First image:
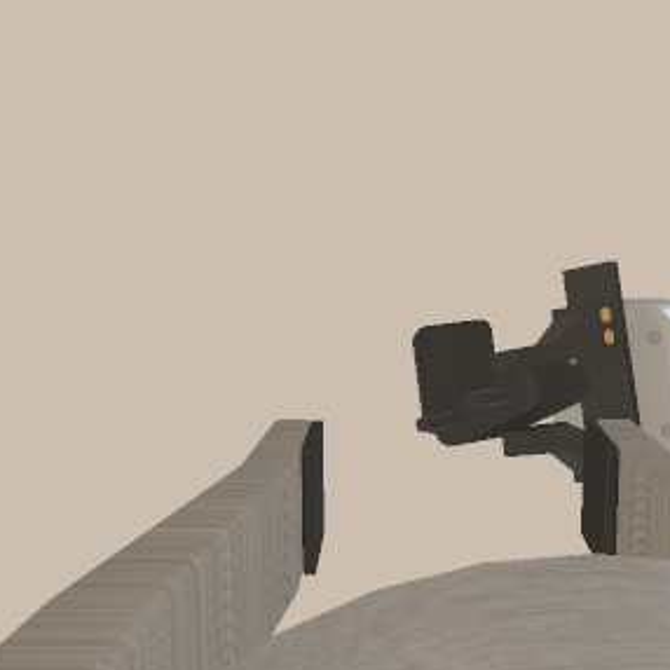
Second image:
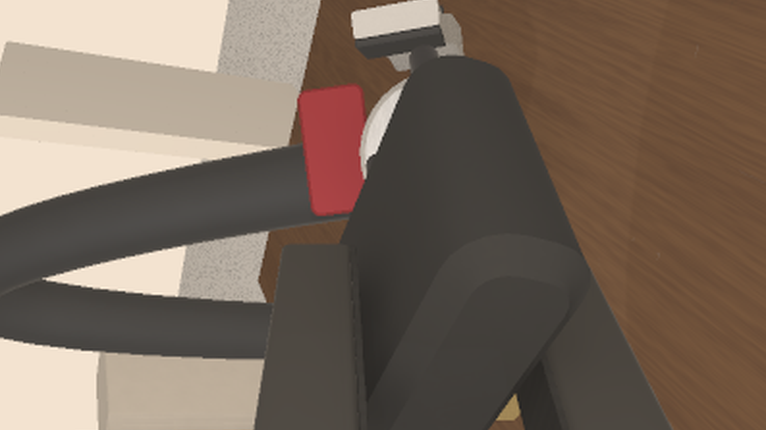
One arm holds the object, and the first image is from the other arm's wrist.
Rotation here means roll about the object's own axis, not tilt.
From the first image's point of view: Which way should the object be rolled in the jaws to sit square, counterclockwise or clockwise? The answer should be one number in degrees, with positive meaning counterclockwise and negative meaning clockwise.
-16

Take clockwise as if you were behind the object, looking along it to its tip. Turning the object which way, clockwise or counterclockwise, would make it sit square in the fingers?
Counterclockwise

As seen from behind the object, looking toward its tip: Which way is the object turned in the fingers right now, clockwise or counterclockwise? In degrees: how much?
16° clockwise

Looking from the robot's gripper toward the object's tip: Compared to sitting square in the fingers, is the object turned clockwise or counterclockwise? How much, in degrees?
16° clockwise
